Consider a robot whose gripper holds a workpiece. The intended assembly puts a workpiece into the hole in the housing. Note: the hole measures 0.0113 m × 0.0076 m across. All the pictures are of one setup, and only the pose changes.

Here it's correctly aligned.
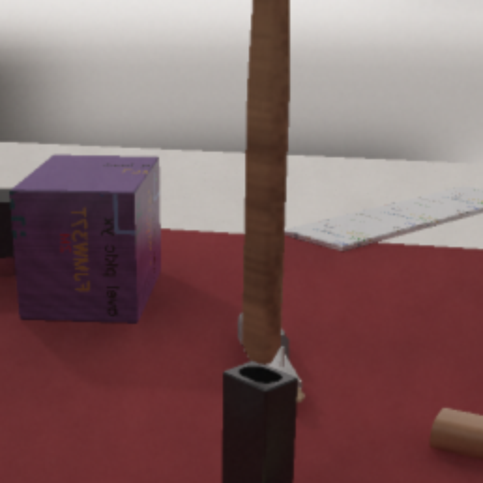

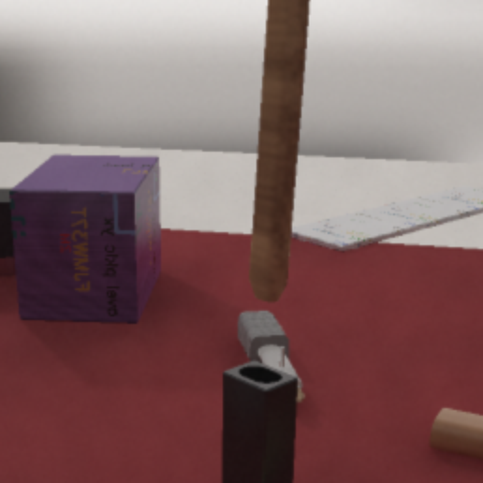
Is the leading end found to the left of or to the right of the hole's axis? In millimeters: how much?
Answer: 1.0 mm right
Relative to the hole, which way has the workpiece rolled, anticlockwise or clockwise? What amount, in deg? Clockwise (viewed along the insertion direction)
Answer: 11° clockwise

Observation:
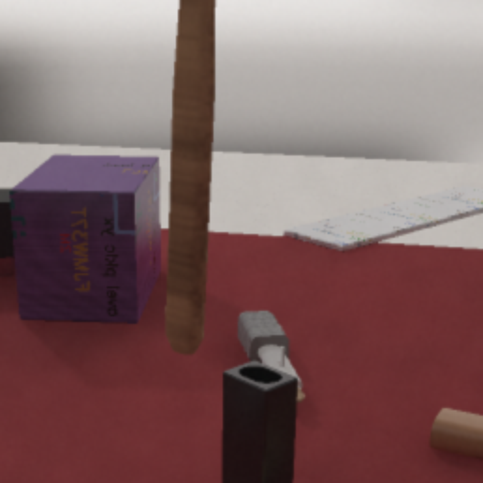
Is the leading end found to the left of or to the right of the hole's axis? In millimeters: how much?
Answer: 18.1 mm left
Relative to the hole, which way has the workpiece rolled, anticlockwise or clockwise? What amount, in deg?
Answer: 10° anticlockwise

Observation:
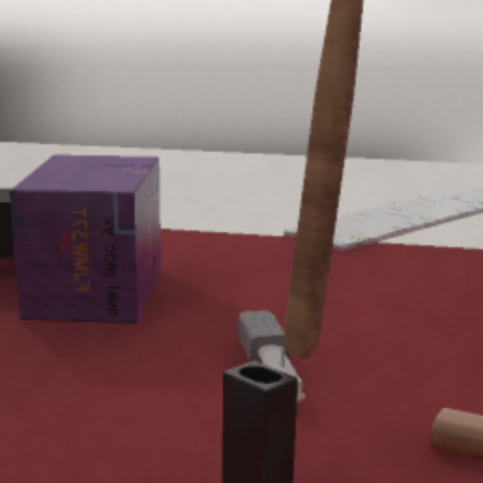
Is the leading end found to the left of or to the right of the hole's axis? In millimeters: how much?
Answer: 8.9 mm right
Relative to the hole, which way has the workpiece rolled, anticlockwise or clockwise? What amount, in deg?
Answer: 10° clockwise

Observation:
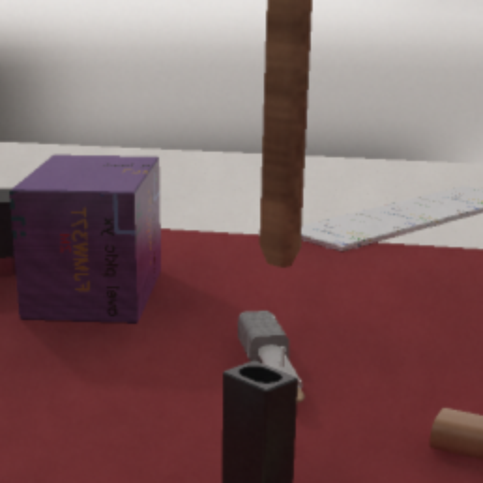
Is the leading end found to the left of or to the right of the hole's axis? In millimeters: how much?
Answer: 3.5 mm right
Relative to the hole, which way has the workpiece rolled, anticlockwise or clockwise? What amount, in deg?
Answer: 1° anticlockwise

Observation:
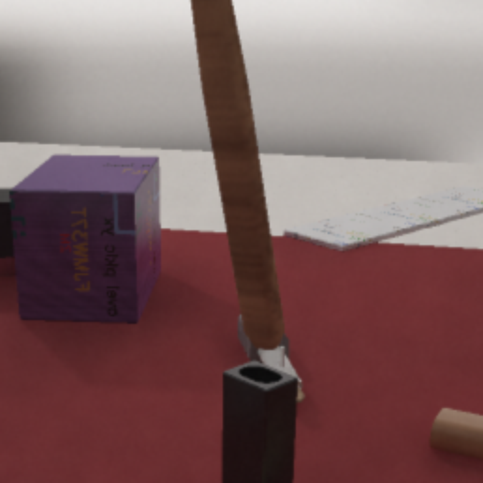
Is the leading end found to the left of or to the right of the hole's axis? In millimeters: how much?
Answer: 1.3 mm right
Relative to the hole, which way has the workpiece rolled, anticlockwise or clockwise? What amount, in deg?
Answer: 16° anticlockwise

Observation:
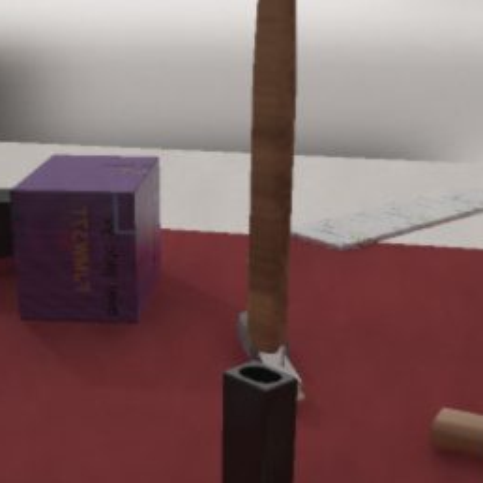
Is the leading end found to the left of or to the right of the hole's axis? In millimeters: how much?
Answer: 1.2 mm right
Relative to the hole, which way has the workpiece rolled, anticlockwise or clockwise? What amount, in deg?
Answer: 3° anticlockwise

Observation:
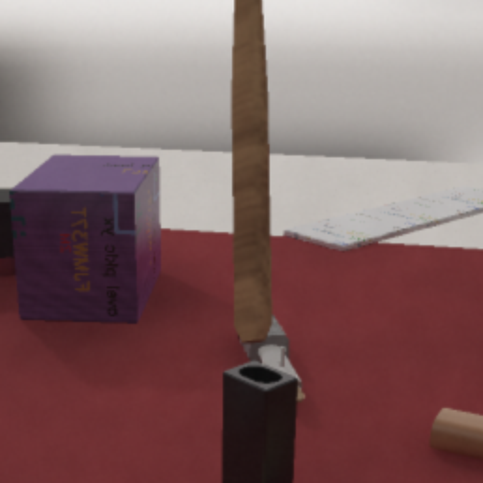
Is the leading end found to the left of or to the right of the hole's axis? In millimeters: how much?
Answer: 1.8 mm left
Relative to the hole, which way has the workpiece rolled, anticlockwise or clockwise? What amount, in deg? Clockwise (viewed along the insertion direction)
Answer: 0°
